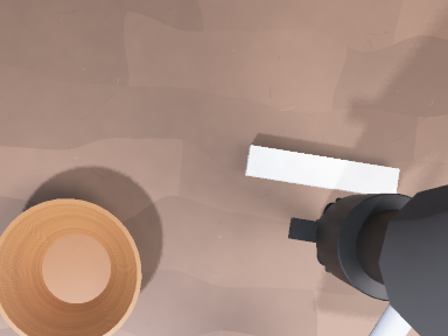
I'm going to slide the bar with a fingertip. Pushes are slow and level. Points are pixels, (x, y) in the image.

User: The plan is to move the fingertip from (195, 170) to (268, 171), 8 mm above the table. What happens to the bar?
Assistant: It slides along with almost no turn.
